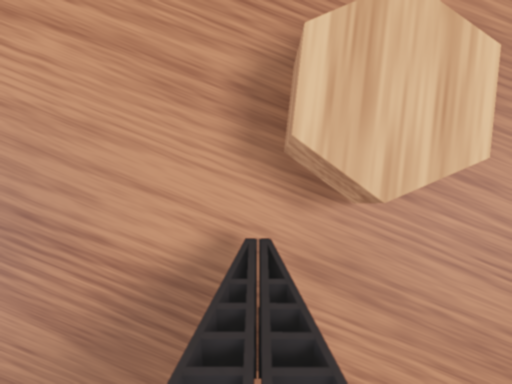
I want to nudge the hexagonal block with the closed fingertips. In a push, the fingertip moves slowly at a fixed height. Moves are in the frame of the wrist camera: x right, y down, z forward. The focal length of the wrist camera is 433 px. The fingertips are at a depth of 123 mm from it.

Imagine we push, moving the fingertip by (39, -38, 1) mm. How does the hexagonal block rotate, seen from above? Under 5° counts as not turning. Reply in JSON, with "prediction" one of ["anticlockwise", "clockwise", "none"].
{"prediction": "anticlockwise"}

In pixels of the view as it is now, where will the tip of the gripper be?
(395, 129)
